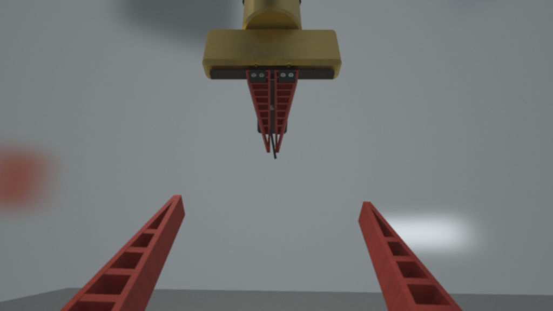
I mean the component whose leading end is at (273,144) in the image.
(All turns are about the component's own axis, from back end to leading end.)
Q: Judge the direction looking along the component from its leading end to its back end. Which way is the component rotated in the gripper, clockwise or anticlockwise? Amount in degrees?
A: 9° anticlockwise
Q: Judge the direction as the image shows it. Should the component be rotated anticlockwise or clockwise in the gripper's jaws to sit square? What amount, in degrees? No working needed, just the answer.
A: 9° clockwise
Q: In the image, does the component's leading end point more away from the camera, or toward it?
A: toward
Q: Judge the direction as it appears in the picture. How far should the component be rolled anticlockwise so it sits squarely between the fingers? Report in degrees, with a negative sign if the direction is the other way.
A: -9
